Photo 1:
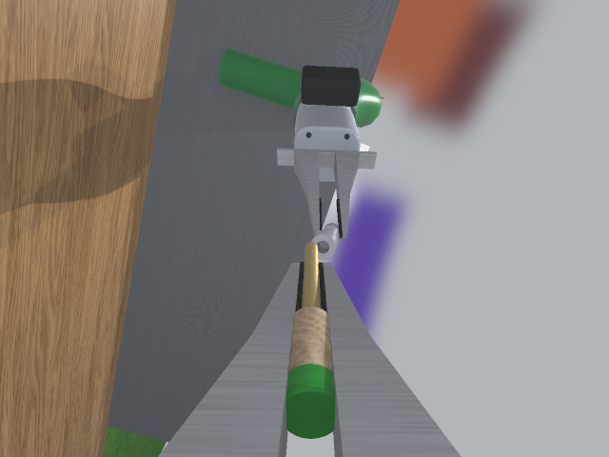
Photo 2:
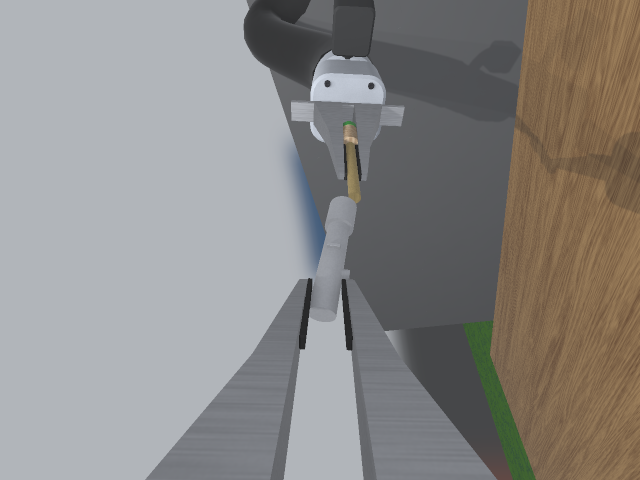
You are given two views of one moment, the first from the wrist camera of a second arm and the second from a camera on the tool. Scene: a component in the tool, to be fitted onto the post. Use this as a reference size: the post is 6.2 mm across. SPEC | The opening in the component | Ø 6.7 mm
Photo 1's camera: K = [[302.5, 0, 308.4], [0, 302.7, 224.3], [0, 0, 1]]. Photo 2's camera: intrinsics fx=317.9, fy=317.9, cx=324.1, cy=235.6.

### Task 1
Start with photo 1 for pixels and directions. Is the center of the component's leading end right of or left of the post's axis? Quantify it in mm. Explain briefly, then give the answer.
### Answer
Leading end at [322, 247], post at [311, 247]
Gap along the axis ≈ 5.2 mm
Pushed straight on, it lands at [323, 250]
Its miss has a component of 11.4 px right
Scale that way ≈ 2.05 px/mm
Offset = 11.4 / 2.05 = 5.6 mm
Final answer: 5.6 mm right

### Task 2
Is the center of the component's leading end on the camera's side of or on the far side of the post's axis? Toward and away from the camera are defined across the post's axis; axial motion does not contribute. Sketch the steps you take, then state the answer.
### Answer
Photo 1: leading end at [322, 247], post at [311, 247]
Photo 2: leading end at [343, 206], post at [354, 198]
Let g be the gap along the axis, d the offset away from photo 1's camera, and s the offset to the right in photo 1
s ≈ 5.6 mm
In photo 1 it looks 0.4 mm out along the axis: 0.35 g - 0.93 d + 0.05 s = 0.4
In photo 2 it looks 3.2 mm out along the axis: 0.53 g + 0.82 d - 0.19 s = 3.2
Solving: g = 5.2 mm, d = 1.8 mm
Final answer: far side

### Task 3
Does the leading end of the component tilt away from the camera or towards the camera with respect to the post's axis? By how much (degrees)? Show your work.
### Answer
Leading end at [322, 247]
50 mm back along its center line: [330, 232]
If it were straight, that would be at [320, 220]
The difference has a component of 12.0 px away from the camera
At about 1.44 px/mm, that's 12.0 / 1.44 = 8.3 mm
Its rear end leans asin(8.3 / 50) = 10° that way, so its leading end points towards the camera
Final answer: 10° towards

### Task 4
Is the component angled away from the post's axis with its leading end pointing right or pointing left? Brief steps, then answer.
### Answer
Leading end at [322, 247]
50 mm back along its center line: [330, 232]
If it were straight, that would be at [320, 220]
The difference has a component of 10.1 px right
At about 1.5 px/mm, that's 10.1 / 1.5 = 6.7 mm
Its rear end leans asin(6.7 / 50) = 8° that way, so its leading end points left
Final answer: left

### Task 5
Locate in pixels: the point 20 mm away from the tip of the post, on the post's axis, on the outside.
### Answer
[311, 234]

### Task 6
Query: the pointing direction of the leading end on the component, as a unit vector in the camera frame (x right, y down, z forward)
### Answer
[-0.15, 0.12, -0.98]

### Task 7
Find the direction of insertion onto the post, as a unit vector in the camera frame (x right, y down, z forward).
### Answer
[-0.01, 0.28, -0.96]

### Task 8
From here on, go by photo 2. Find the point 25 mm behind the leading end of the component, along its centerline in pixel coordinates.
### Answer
[335, 244]

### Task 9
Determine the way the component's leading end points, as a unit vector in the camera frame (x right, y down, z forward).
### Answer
[0.17, -0.73, 0.66]

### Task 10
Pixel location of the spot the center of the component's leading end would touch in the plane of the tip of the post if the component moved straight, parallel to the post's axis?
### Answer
[343, 200]

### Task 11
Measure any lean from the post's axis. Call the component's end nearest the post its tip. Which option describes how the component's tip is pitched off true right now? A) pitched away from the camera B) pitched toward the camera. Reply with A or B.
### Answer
B

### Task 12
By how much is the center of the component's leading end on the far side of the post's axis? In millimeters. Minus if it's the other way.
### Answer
0.8

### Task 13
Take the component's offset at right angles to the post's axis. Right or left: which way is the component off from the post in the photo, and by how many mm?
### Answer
Left, 5.8 mm

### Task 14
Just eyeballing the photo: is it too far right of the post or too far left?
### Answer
It's too far left.
